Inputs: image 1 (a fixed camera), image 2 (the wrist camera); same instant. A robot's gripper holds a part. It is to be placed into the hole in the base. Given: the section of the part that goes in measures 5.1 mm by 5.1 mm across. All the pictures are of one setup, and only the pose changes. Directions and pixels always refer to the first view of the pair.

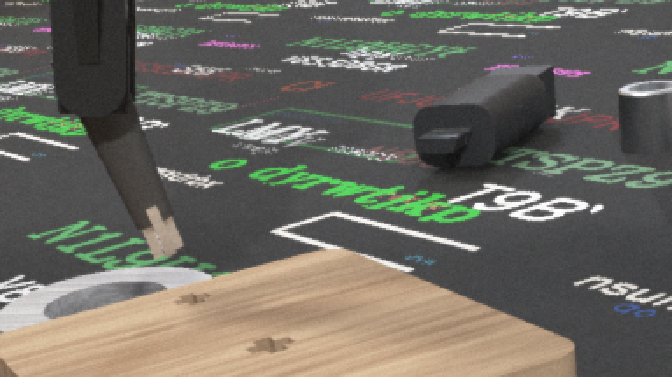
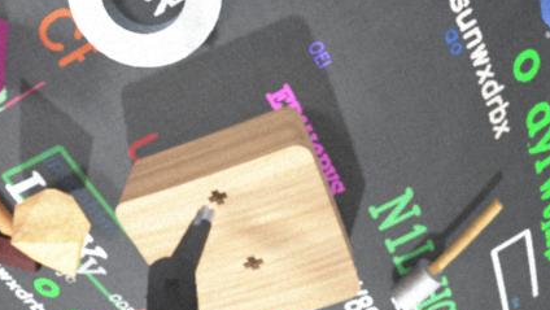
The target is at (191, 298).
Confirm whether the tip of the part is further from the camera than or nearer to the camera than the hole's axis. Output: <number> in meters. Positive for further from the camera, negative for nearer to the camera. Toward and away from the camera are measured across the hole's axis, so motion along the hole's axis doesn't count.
0.0013
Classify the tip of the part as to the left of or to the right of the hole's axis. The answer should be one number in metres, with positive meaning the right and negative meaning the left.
-0.0025
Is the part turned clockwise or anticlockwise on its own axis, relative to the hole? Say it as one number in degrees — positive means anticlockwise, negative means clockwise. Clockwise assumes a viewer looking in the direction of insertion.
-10
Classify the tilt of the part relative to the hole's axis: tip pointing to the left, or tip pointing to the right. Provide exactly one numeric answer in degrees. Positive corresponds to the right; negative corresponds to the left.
14
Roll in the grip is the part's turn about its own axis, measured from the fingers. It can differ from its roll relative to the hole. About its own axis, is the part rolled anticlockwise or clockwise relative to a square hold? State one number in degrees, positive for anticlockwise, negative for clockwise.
15
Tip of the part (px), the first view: (168, 251)
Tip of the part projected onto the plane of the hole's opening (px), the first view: (176, 298)

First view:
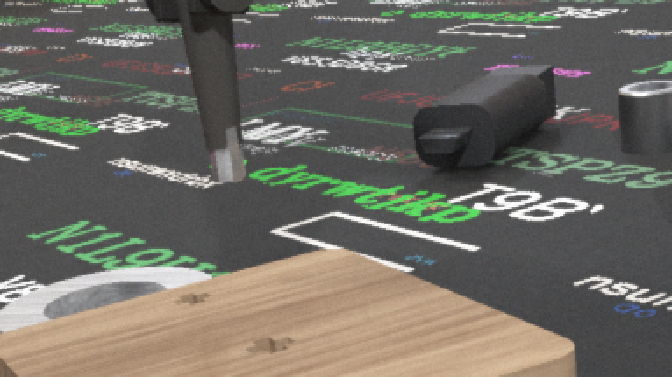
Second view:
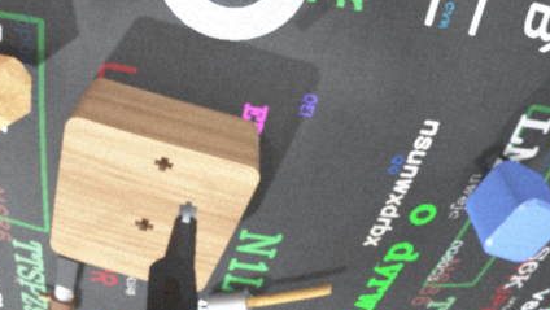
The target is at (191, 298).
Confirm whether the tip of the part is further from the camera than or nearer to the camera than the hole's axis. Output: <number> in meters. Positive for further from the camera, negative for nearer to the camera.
0.0046
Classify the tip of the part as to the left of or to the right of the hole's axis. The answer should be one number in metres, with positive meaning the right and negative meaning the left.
0.0089
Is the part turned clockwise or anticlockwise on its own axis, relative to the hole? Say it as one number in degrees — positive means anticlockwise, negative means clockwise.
10
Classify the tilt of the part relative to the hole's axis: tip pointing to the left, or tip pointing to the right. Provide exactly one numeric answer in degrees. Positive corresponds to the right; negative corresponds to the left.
0
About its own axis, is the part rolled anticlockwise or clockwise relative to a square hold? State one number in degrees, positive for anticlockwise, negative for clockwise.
-5
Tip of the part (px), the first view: (229, 179)
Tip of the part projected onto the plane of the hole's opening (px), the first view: (244, 282)

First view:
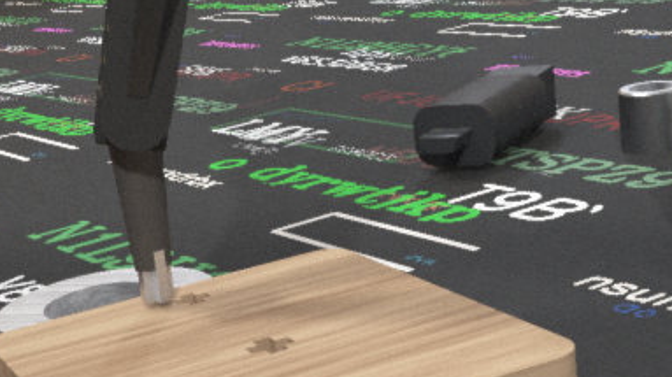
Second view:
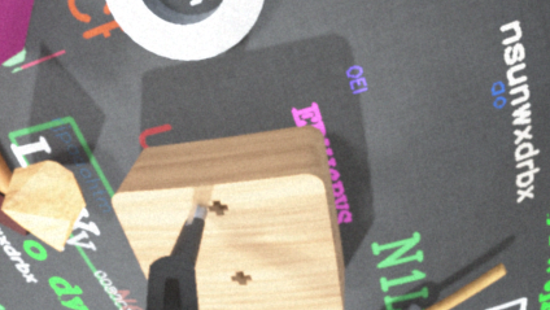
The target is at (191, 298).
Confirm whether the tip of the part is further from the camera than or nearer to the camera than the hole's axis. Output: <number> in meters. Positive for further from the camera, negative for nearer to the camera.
-0.0009
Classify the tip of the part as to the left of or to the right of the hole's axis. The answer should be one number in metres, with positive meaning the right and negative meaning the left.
-0.0053
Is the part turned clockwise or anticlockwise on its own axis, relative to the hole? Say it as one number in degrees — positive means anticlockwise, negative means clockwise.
8
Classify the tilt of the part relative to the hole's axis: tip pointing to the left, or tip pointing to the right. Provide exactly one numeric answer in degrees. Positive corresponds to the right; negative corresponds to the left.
-1
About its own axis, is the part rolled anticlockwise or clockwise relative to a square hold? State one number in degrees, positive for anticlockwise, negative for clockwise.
25
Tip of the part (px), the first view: (158, 298)
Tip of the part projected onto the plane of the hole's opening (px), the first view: (159, 305)

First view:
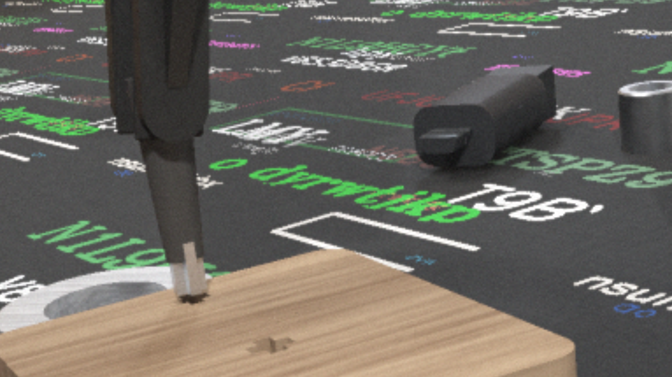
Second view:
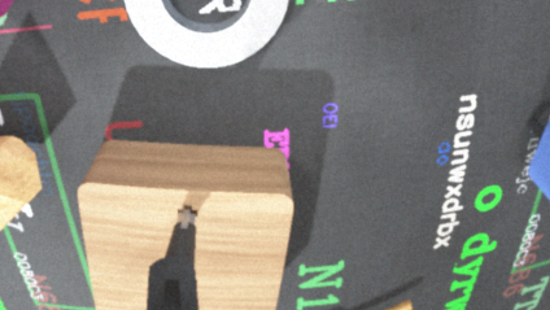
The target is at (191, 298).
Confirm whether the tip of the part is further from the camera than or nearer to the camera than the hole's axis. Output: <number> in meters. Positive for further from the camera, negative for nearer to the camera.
0.0000
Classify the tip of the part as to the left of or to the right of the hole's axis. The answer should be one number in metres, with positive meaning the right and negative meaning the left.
0.0000
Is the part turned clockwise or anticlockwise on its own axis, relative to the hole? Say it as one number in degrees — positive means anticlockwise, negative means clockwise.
0
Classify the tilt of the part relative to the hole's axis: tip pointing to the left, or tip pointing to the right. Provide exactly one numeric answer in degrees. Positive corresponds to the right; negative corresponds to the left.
0
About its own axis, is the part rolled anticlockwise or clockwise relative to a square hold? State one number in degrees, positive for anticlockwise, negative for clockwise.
0
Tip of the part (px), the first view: (190, 291)
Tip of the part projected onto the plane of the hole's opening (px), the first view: (191, 298)

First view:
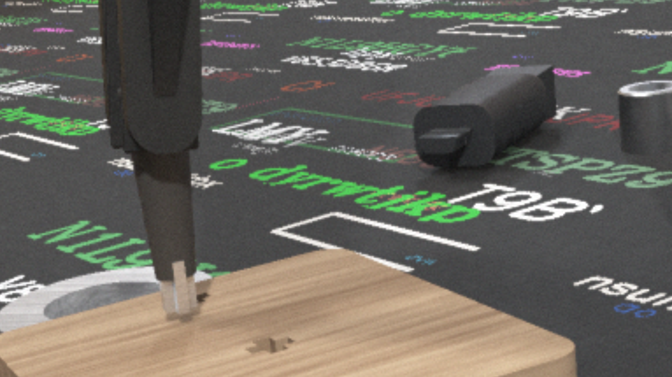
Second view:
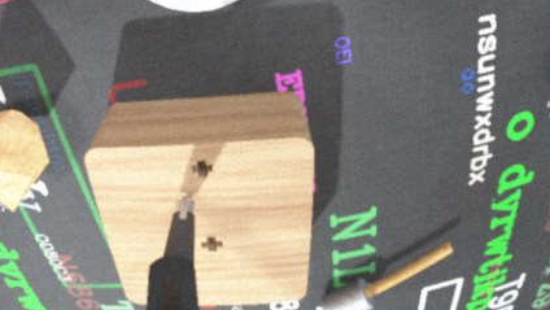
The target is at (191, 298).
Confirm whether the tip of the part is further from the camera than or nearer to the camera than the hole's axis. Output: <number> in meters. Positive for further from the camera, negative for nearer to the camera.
-0.0112
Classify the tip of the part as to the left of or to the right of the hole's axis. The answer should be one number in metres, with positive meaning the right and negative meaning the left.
-0.0020
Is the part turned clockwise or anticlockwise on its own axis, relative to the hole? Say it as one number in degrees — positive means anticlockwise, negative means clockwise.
-7
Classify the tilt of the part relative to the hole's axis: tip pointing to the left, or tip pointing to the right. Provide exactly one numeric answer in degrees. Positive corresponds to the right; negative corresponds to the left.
-2
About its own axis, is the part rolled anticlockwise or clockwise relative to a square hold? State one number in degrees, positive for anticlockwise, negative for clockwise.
0
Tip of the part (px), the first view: (180, 308)
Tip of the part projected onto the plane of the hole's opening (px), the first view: (182, 321)

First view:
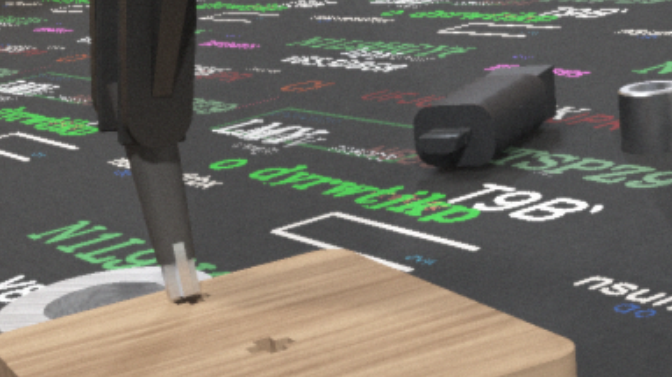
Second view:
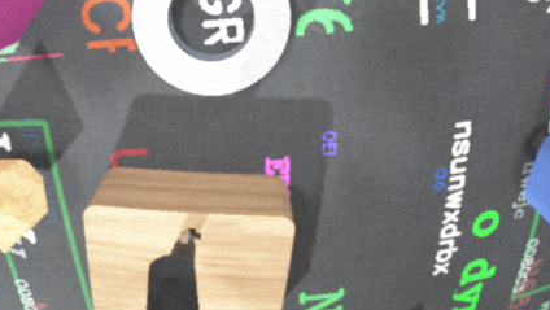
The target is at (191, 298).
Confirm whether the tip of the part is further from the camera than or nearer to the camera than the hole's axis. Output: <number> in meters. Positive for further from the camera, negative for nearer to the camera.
-0.0004
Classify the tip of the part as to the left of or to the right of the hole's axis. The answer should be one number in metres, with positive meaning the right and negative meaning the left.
-0.0012
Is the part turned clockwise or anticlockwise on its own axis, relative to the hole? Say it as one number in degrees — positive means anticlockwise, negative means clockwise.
0
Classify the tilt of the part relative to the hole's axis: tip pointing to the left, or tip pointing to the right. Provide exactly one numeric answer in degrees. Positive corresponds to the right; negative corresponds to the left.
3
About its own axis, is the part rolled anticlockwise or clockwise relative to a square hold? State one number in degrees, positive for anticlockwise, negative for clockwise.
0
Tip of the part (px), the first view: (184, 294)
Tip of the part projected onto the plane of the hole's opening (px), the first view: (184, 300)
